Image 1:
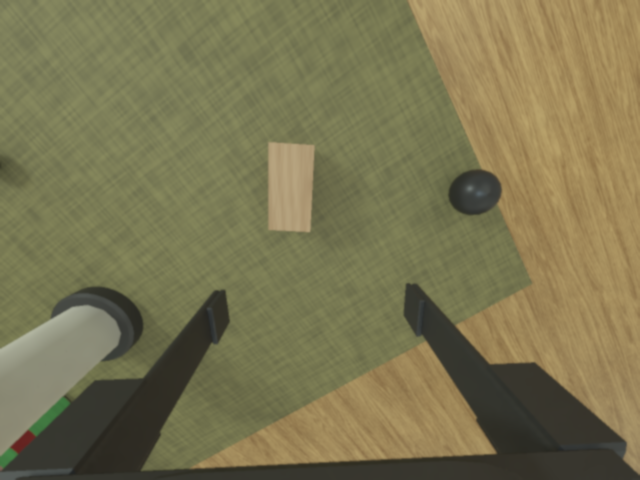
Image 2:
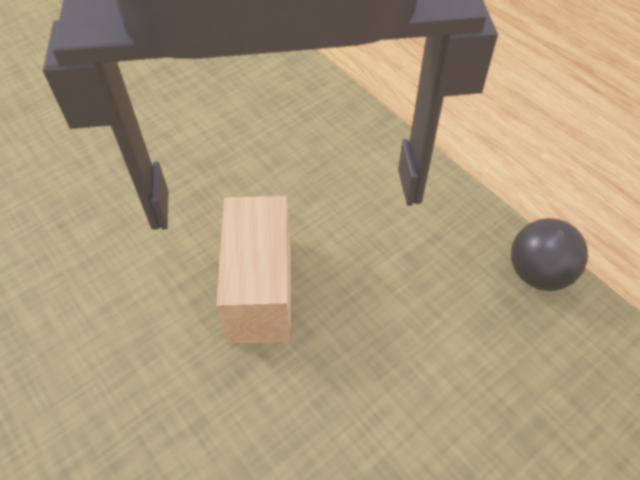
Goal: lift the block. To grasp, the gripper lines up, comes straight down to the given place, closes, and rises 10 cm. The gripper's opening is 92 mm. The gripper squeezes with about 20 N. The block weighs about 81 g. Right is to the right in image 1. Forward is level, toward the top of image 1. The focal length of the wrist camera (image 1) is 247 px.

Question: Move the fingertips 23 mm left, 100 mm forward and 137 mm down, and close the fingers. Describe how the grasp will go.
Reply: The fingers miss it, and close on air.

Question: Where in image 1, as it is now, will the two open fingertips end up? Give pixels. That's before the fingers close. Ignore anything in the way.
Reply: (240, 133) and (338, 131)
